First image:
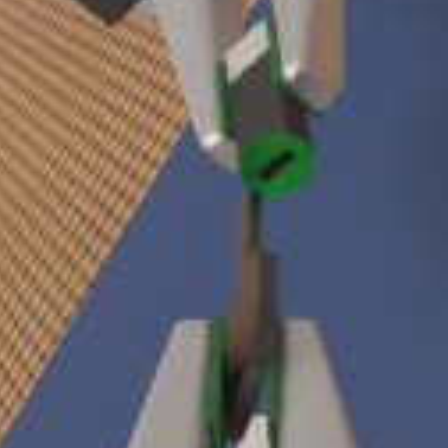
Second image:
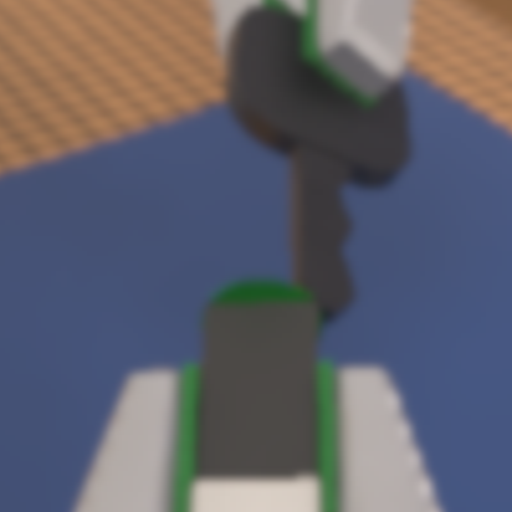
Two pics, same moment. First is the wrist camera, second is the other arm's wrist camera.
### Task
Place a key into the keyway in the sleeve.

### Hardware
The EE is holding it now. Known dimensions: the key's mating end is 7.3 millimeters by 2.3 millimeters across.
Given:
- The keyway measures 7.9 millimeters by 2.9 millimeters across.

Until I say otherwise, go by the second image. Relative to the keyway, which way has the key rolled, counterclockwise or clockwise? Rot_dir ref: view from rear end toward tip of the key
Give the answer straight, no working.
Counterclockwise
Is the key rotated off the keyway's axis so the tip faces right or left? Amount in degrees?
0 deg
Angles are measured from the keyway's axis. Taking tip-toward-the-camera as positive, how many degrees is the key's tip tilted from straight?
-7 degrees
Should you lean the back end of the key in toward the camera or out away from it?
away
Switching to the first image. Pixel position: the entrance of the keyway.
(276, 165)
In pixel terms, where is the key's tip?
(250, 198)
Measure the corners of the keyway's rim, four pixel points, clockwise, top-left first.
(254, 174), (286, 146), (298, 156), (265, 183)
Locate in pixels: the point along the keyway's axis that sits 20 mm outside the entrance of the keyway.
(287, 242)
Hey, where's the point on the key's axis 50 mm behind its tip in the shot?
(245, 399)
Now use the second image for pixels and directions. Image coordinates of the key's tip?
(325, 316)
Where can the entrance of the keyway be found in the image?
(261, 326)
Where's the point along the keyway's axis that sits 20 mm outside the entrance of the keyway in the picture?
(263, 220)
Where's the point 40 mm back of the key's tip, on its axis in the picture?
(318, 89)
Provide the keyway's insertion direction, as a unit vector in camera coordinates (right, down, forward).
[0.03, 0.67, -0.74]
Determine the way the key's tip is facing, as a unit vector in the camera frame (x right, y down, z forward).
[0.03, 0.75, -0.66]
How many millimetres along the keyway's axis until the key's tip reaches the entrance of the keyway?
2 mm
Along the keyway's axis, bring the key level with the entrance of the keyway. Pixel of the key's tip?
(325, 328)
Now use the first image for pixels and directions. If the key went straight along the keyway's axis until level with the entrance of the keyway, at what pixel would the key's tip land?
(249, 190)
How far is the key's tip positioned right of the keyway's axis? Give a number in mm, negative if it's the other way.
-5
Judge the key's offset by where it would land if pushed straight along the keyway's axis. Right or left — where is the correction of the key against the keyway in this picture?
Right
